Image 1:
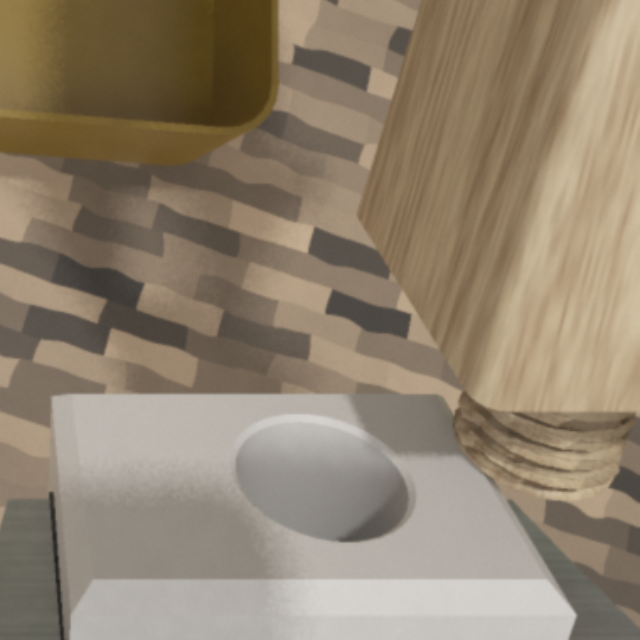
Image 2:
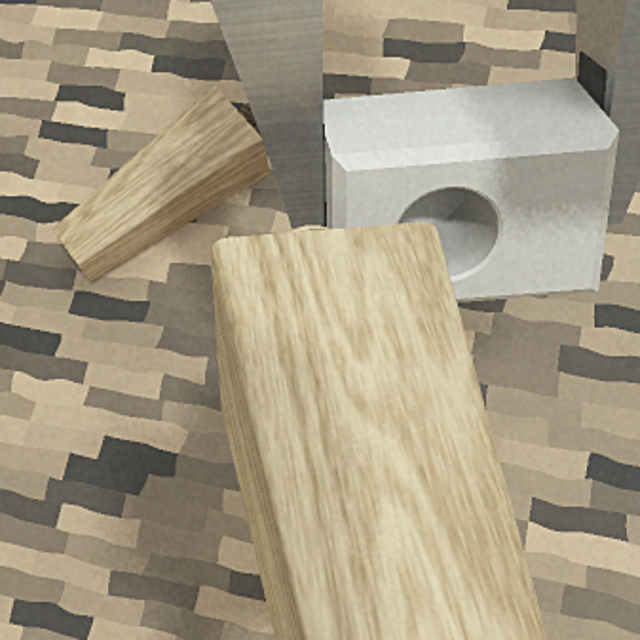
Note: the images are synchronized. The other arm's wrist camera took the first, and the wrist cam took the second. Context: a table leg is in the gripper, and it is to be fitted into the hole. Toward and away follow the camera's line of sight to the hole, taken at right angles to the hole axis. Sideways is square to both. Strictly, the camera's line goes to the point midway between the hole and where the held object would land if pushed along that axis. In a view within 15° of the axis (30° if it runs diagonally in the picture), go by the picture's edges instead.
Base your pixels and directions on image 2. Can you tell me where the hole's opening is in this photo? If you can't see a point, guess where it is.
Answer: [447, 235]
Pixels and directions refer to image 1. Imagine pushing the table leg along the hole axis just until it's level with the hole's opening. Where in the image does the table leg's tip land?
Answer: [530, 451]
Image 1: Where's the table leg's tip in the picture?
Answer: [530, 448]
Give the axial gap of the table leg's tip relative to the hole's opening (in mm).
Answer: 0.3
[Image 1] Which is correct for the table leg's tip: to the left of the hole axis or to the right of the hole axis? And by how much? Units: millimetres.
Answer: 18.6 mm right
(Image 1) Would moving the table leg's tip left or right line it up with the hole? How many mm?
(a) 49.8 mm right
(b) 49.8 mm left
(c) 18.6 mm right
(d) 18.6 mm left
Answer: d
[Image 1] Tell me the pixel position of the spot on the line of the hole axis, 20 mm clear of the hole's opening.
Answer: [350, 311]
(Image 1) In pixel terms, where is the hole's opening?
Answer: [321, 473]
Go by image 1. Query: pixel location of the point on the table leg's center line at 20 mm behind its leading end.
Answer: [579, 292]
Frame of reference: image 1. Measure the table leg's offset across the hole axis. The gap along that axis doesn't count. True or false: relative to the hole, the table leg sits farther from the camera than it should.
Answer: True
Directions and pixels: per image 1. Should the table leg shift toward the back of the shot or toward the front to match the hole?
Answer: Toward the front
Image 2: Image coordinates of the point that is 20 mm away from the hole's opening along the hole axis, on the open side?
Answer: [476, 298]
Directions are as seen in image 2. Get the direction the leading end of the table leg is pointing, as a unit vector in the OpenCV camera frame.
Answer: [0.03, -0.51, 0.86]
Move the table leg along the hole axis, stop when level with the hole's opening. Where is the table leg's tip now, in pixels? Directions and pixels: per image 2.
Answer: [309, 263]
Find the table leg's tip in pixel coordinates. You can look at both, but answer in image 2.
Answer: [309, 264]
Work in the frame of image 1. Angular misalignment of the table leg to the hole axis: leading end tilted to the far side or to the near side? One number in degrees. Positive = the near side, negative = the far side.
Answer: -0.9
